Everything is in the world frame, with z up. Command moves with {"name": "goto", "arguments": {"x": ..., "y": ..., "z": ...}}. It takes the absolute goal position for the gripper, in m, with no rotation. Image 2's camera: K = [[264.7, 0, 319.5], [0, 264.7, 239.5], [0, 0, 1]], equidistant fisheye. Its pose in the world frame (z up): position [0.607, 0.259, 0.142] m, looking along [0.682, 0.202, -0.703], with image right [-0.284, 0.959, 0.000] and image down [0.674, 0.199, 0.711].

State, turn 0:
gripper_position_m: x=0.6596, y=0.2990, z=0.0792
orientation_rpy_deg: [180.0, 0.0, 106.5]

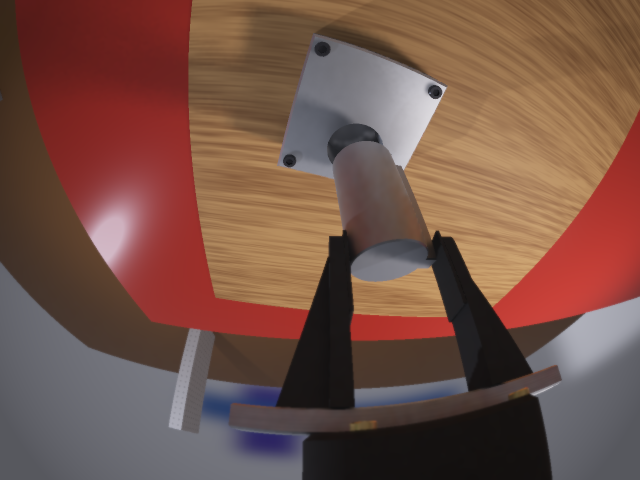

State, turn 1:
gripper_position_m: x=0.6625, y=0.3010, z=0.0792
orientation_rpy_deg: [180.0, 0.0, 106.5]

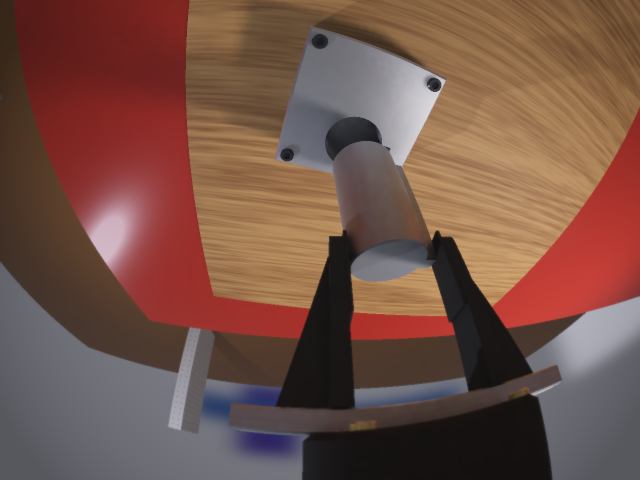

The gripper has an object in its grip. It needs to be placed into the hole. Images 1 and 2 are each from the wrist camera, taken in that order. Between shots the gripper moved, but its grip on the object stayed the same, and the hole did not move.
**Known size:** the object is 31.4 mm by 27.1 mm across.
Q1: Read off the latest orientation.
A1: [180.0, 0.0, 106.5]
